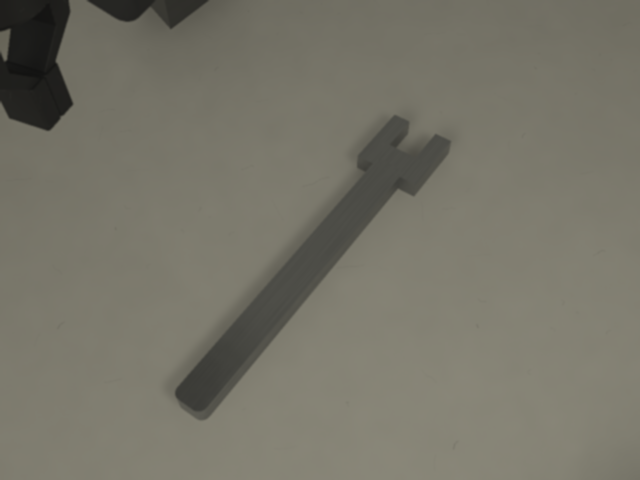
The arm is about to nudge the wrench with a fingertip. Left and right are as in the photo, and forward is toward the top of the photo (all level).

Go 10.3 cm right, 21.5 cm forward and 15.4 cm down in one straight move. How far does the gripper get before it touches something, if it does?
About 21.3 cm
